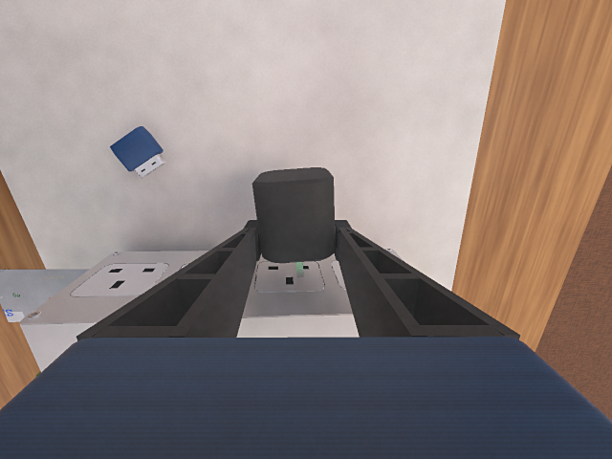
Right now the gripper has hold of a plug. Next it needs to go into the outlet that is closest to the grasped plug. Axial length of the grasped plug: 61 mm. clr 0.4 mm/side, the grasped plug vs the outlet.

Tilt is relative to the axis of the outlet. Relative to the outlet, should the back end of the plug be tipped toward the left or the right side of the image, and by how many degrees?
Toward the right side, 5 degrees

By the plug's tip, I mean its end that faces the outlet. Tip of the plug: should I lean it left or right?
Left.

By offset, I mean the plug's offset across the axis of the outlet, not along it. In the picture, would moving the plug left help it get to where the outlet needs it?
Yes

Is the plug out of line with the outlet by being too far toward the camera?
Yes

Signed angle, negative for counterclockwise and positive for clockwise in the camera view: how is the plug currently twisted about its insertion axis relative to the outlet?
4°

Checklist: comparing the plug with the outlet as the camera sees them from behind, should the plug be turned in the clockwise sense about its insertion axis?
No

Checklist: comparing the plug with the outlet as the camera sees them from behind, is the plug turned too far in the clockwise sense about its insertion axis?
Yes
